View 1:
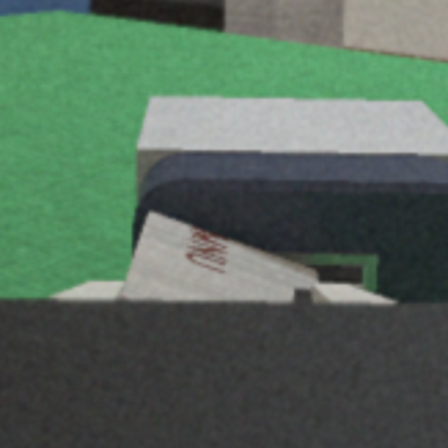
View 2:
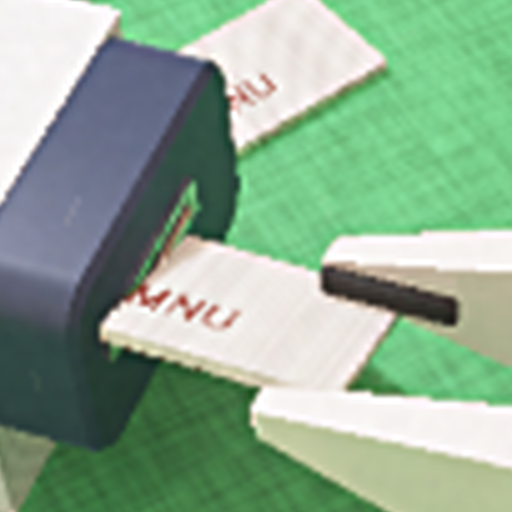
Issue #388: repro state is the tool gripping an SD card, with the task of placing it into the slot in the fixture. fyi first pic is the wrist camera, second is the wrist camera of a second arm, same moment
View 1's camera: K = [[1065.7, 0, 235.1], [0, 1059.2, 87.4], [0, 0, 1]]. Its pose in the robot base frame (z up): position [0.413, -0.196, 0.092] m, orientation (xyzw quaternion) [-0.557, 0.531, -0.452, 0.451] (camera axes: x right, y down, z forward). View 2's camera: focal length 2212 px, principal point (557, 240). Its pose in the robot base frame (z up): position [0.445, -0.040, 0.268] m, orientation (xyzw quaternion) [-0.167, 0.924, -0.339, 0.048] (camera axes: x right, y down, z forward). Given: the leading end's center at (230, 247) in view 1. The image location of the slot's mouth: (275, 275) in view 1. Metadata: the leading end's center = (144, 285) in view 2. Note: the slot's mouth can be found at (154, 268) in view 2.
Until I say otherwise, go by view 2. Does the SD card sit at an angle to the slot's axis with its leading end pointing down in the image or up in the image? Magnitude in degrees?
1 degree up
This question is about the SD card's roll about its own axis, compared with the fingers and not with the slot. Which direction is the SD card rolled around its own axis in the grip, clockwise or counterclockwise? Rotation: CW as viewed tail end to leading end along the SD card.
Clockwise
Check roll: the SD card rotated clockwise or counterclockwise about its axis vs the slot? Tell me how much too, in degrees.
19 degrees clockwise
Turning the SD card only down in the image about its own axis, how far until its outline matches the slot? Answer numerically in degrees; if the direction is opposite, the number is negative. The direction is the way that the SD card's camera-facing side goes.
19
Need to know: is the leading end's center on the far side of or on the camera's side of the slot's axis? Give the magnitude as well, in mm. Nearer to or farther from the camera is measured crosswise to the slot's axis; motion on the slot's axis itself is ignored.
7.5 mm to the camera's side
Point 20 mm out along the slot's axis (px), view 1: (286, 334)
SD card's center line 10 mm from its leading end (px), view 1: (228, 272)
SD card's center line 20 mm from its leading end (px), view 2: (285, 326)
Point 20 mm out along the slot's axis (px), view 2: (294, 305)
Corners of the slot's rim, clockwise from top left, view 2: (189, 196), (191, 208), (117, 344), (114, 331)
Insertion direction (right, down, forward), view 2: [-0.96, -0.24, 0.17]
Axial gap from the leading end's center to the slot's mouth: 2.0 mm
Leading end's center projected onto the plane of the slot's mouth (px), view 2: (130, 282)
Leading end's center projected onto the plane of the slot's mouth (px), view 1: (230, 242)
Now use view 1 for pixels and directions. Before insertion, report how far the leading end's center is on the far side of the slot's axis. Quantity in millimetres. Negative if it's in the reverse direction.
-5.5
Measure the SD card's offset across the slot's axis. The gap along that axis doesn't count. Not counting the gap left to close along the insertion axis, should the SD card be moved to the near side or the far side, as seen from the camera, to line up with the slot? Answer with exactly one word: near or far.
far
